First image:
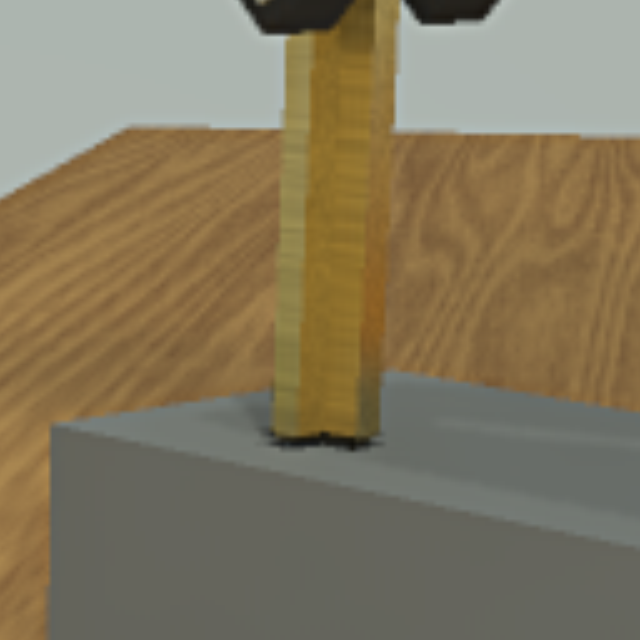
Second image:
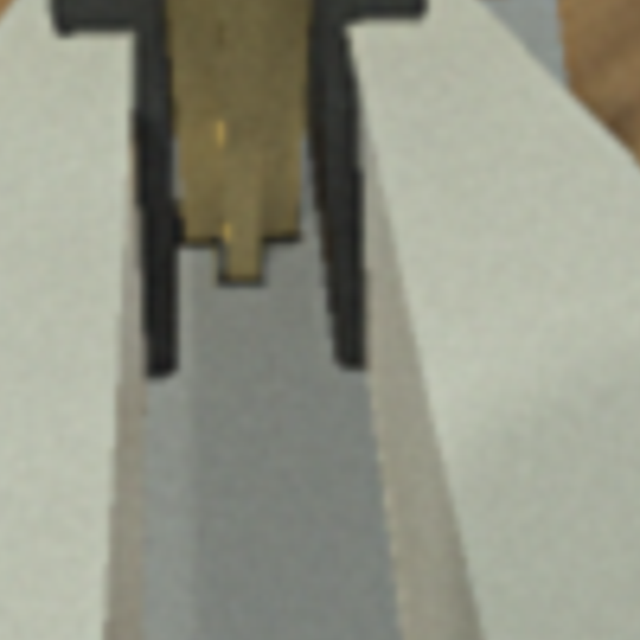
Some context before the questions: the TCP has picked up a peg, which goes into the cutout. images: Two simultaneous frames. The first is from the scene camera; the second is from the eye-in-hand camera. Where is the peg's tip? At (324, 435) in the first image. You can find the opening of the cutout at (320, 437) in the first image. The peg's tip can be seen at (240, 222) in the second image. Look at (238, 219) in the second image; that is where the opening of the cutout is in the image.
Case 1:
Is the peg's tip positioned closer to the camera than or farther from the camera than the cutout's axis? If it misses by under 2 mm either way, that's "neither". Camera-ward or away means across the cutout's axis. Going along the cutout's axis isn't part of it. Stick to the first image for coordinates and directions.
neither
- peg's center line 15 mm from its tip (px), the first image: (333, 220)
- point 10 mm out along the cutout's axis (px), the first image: (325, 295)
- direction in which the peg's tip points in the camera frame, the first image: [0.00, 0.95, 0.32]
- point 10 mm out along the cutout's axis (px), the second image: (237, 178)
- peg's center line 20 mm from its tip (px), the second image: (239, 137)
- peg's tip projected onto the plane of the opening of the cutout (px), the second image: (240, 223)
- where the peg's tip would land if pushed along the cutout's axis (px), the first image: (324, 437)
